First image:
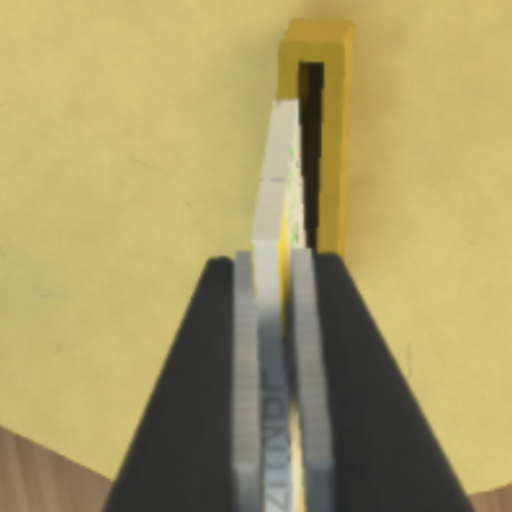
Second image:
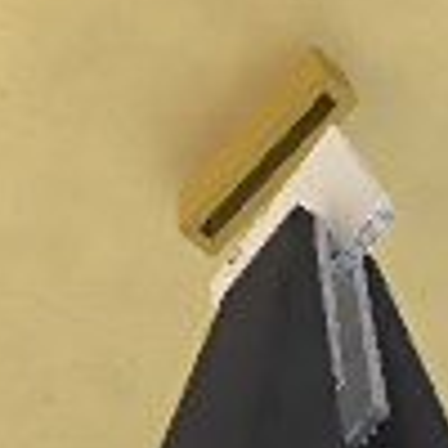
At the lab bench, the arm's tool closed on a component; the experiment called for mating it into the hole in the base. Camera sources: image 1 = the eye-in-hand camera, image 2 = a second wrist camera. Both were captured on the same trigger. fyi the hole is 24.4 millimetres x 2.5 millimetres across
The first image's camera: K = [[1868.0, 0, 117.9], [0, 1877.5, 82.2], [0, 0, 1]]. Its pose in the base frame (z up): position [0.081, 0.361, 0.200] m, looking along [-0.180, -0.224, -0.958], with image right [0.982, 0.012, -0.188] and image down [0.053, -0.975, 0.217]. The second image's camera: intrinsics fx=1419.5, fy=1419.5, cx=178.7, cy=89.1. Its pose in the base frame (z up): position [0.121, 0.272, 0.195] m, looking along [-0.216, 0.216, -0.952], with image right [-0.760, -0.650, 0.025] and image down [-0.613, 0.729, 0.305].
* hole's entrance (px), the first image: (306, 186)
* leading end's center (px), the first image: (292, 226)
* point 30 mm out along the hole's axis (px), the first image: (273, 286)
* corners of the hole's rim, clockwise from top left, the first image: (298, 61), (324, 62), (315, 307), (289, 305)
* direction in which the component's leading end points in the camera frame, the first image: [0.13, -0.31, 0.94]
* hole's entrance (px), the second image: (267, 167)
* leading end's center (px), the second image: (277, 209)
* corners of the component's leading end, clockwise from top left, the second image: (331, 123), (345, 133), (223, 293), (209, 283)
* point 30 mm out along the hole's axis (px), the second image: (291, 266)
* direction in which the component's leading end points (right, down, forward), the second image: [-0.04, -0.20, 0.98]
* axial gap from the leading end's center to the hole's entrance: 13.8 mm
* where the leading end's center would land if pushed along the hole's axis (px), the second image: (267, 167)
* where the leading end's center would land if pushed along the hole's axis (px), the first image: (306, 185)
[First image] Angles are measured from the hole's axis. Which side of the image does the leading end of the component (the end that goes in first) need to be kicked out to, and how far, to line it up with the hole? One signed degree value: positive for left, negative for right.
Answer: -5°
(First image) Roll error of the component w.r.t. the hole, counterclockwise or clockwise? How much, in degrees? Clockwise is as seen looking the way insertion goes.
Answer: 4° counterclockwise
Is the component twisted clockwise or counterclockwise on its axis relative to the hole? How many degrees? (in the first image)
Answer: 4° counterclockwise
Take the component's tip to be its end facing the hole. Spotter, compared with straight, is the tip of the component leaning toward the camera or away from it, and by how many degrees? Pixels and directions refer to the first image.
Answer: Toward the camera, 4°
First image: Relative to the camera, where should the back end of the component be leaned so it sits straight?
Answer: Toward the camera
